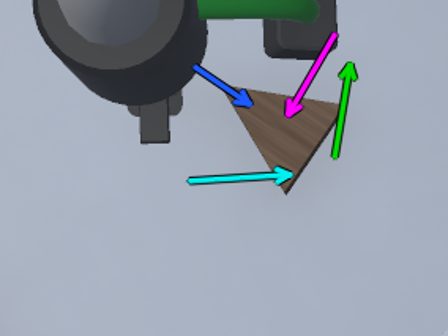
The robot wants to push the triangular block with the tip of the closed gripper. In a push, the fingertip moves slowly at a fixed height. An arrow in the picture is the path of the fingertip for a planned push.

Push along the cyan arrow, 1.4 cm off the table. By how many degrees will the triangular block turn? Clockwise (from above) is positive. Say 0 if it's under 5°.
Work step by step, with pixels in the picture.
The push goes from (190, 181) to (289, 174).
In the picture, it goes mostly right.
The center of mass is at (283, 129).
The push's line passes below the center of mass.
Pushing right, below the center of mass, turns it counterclockwise.
Answer: -25
